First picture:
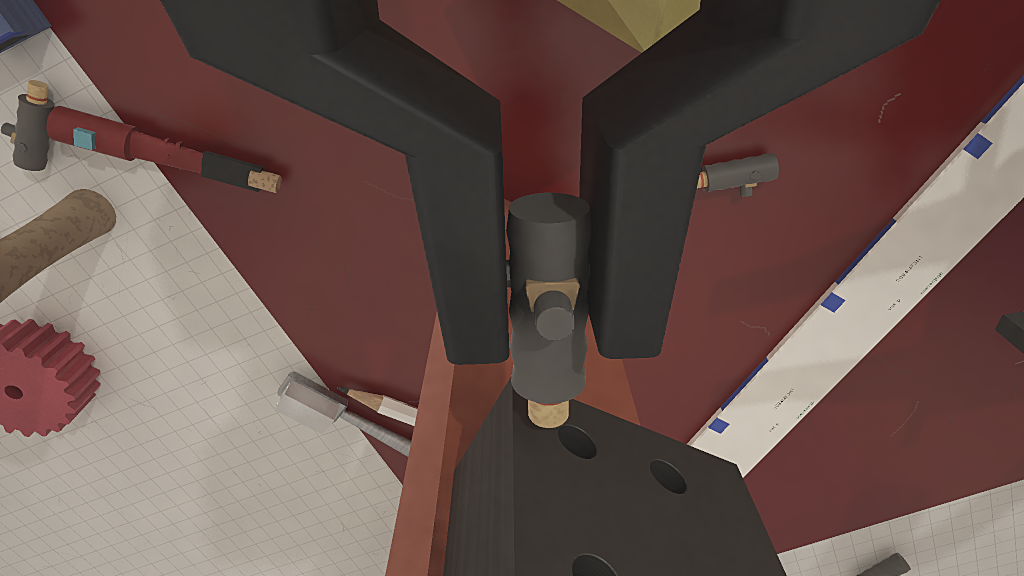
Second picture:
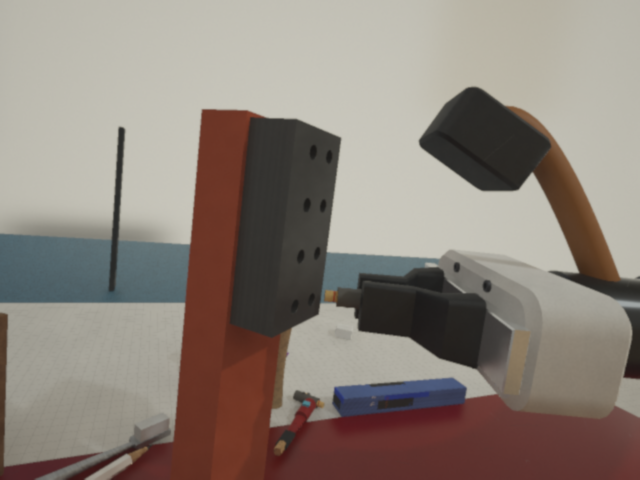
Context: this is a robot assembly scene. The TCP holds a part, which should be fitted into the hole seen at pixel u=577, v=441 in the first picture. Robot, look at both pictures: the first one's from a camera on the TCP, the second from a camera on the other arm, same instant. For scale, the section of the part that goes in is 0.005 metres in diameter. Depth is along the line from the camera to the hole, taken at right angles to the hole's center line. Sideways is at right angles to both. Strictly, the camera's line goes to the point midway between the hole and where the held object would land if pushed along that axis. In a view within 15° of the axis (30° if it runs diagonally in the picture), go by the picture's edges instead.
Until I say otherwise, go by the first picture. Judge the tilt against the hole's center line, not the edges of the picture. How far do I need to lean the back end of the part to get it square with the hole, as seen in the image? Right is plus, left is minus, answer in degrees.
24°
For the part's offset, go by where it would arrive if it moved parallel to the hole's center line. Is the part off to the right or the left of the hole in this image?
The left
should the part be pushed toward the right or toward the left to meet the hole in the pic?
toward the right
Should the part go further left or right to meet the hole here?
right
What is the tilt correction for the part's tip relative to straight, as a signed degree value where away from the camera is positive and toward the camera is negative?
-14°
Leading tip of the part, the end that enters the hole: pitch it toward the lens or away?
Toward the lens
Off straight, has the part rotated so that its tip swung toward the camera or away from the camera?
Away from the camera
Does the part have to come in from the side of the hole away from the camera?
No
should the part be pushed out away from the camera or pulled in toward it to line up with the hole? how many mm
pushed out away from the camera, 4.0 mm
